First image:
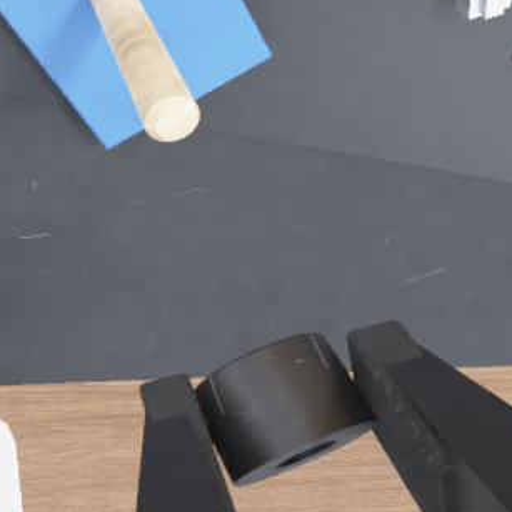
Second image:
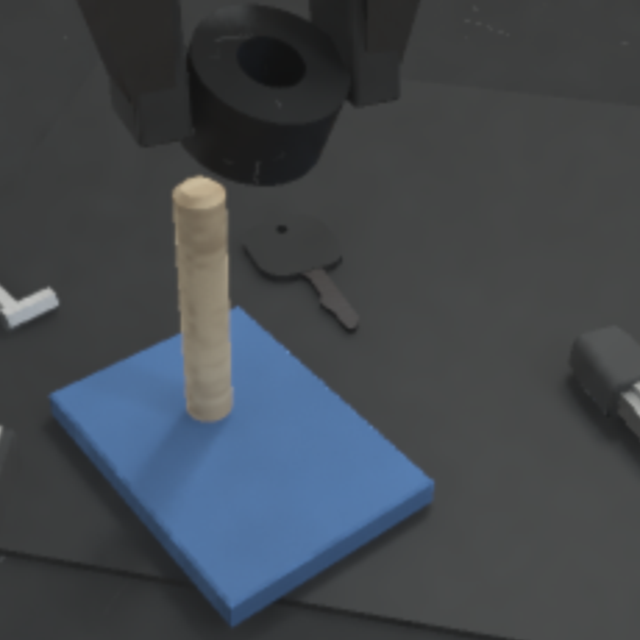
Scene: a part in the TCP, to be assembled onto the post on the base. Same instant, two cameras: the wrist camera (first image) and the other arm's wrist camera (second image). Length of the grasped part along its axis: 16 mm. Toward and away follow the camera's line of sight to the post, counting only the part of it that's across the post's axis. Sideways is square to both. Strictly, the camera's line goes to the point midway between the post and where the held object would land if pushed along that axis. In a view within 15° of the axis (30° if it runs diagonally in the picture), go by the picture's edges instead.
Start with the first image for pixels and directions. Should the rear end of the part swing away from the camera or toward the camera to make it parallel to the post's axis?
Toward
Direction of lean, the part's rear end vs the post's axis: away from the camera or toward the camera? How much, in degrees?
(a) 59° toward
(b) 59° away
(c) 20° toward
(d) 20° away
d
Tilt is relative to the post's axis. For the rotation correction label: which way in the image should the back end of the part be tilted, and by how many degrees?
Left, 6°
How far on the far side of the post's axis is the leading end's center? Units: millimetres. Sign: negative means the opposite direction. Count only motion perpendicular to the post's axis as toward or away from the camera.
34
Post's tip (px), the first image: (174, 124)
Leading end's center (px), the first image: (256, 368)
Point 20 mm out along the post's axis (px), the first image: (205, 188)
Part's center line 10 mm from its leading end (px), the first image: (285, 420)
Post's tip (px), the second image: (198, 186)
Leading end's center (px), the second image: (248, 126)
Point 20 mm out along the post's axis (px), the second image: (195, 106)
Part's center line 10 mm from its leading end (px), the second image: (262, 87)
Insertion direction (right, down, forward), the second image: [-0.02, 0.80, 0.60]
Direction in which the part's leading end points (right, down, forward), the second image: [-0.29, 0.59, 0.75]
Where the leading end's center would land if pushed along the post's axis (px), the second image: (250, 281)
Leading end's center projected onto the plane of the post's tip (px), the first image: (199, 238)
